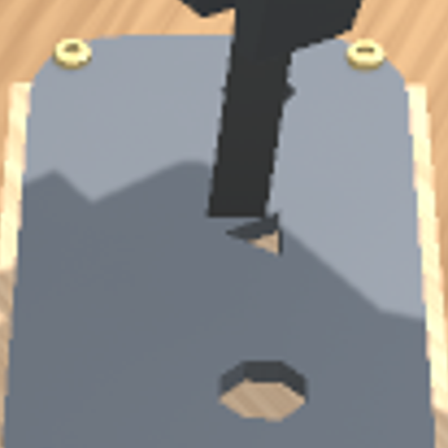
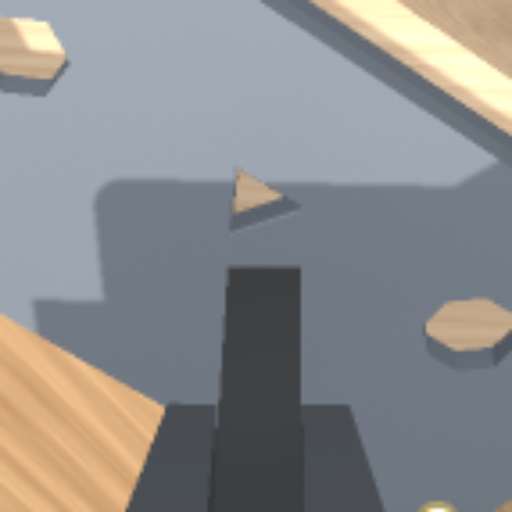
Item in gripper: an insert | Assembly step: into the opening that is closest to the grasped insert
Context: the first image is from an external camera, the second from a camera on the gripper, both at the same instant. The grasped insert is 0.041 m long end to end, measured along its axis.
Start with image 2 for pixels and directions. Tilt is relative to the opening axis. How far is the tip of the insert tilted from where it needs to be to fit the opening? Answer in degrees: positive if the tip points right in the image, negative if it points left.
-2°
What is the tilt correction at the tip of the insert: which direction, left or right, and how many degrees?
Right, 2°
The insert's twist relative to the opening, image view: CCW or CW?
CCW
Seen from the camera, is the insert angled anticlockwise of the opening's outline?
Yes
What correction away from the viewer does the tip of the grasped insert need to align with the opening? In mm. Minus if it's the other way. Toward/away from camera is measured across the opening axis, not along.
-4.9
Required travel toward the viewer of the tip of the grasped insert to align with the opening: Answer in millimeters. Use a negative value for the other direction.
4.9
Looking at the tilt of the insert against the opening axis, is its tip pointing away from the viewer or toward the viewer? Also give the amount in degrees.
Away, 6 deg
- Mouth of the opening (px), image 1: [260, 231]
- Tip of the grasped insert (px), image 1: [234, 207]
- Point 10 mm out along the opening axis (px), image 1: [261, 169]
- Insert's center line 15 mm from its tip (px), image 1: [248, 110]
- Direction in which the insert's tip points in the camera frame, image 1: [-0.05, 0.78, 0.62]
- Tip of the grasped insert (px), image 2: [263, 284]
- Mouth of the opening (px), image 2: [256, 204]
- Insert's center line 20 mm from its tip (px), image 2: [260, 402]
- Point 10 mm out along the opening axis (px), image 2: [250, 262]
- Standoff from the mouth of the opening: 7.1 mm
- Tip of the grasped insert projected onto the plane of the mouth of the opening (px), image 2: [268, 243]
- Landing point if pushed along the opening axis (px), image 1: [233, 251]
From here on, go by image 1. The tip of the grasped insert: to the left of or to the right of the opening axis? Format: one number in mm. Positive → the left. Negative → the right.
3.3
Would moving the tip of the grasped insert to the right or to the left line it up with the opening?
Right
